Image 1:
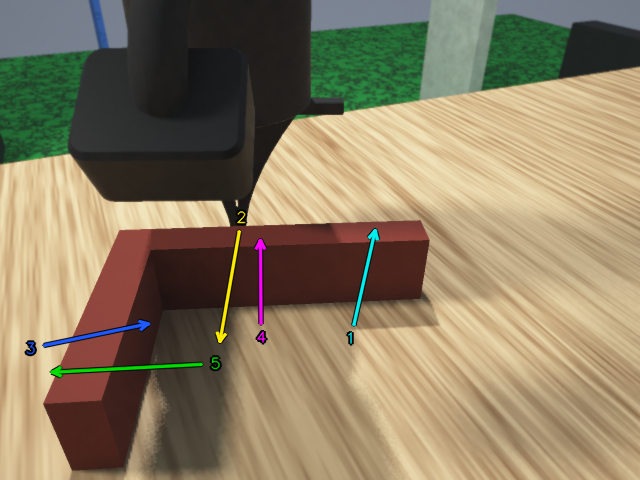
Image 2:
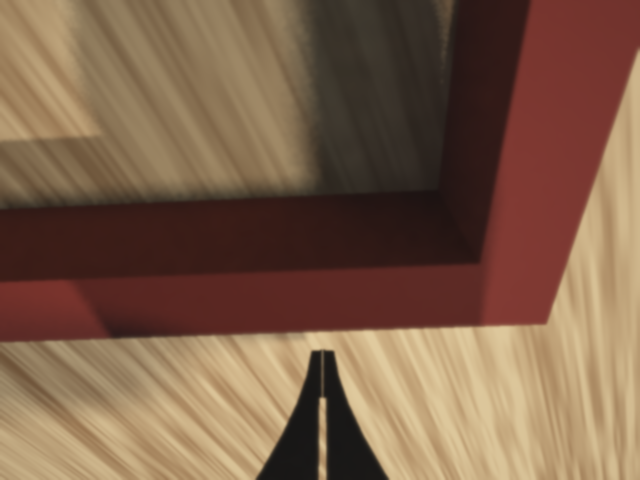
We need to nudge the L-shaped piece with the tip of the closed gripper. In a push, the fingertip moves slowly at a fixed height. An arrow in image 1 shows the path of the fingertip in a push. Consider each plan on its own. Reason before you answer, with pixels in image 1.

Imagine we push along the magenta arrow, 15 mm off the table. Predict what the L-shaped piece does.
Center of mass: [224, 291]
Path: [260, 323] to [260, 240]
Looking along the push, its line passes 16 mm right of the center of mass.
Pushing on the right turns it counterclockwise.
Answer: It slides, and turns counterclockwise by about 10° (seen from above).

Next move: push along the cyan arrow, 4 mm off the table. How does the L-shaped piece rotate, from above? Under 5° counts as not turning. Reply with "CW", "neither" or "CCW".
Center of mass: [224, 291]
Path: [353, 324] to [375, 230]
Looking along the push, its line passes 58 mm right of the center of mass.
Pushing on the right turns it counterclockwise.
Answer: CCW
